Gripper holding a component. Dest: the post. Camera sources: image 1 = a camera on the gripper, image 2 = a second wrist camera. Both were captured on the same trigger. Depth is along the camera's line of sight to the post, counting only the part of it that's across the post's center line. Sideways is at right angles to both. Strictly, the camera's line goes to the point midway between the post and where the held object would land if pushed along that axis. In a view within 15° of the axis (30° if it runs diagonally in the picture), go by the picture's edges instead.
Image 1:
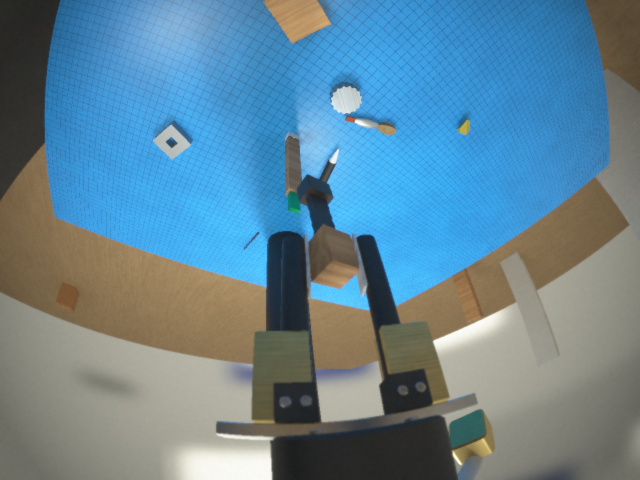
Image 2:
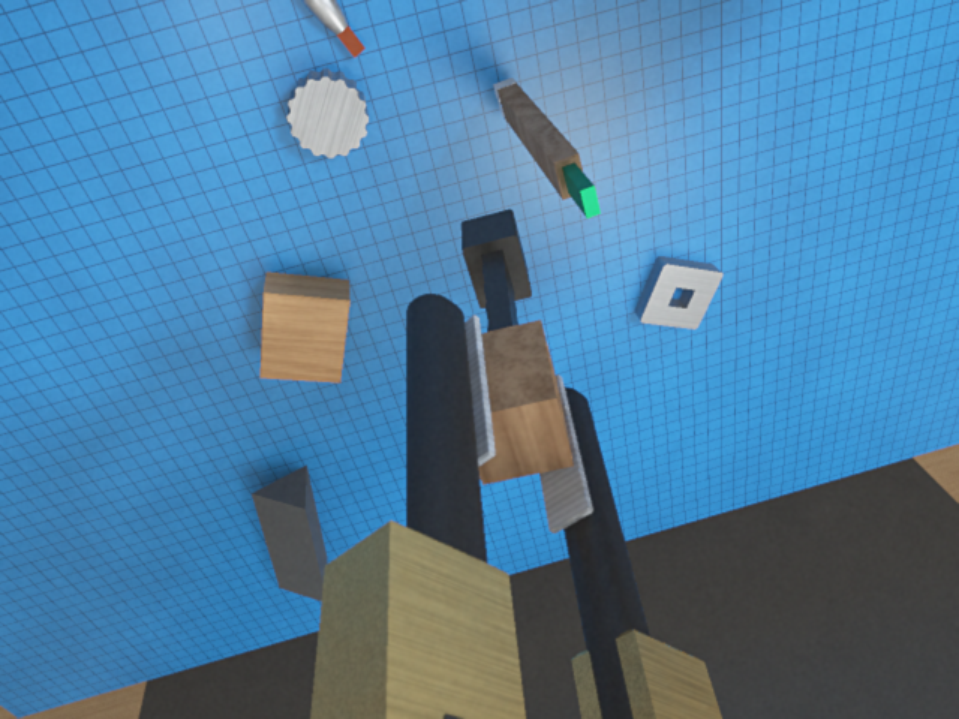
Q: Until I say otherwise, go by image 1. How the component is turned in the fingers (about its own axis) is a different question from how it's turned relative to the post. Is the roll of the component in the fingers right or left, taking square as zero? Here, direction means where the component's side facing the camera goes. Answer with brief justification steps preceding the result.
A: Across its leading end, its midline runs from (307, 194) to (318, 179)
Square in the fingers, that would run from (312, 195) to (313, 178)
So it's rolled about 31° right
Answer: right
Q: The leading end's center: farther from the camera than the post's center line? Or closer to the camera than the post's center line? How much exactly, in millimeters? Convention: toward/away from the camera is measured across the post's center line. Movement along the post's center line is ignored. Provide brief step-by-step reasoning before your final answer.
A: Image 1: leading end at (312, 186), post at (294, 210)
Image 2: leading end at (494, 245), post at (590, 202)
Let g be the gap along the axis, d the offset away from image 1's camera, and s the offset to the right in image 1
s ≈ 16.7 mm
In image 1 it looks -18.4 mm out along the axis: 0.73 g + 0.68 d - 0.03 s = -18.4
In image 2 it looks -30.8 mm across the axis (right is positive): 0.98 d - 0.18 s = -30.8
Solving: g = 1.9 mm, d = -28.4 mm
Answer: 28.4 mm closer
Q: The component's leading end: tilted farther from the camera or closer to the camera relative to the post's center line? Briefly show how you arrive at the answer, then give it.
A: If it were straight, the component would be seen about 42° from end-on
It's seen about 36° from end-on
Its rear end leans 42 - 36 = 6° closer to the camera, so its leading end points farther from the camera
Answer: farther
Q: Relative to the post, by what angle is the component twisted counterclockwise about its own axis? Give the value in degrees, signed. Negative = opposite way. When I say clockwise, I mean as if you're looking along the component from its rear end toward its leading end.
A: -3
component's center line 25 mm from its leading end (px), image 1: (318, 206)
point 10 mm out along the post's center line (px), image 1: (294, 219)
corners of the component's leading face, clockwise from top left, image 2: (459, 221), (512, 207), (527, 267), (478, 279)
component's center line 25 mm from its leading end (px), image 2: (499, 287)
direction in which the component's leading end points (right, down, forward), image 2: [-0.04, -0.61, 0.79]
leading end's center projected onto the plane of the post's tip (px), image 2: (493, 242)
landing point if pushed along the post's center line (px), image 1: (312, 185)
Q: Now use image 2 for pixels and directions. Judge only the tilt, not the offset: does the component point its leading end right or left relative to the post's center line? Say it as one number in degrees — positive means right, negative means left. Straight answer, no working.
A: 8
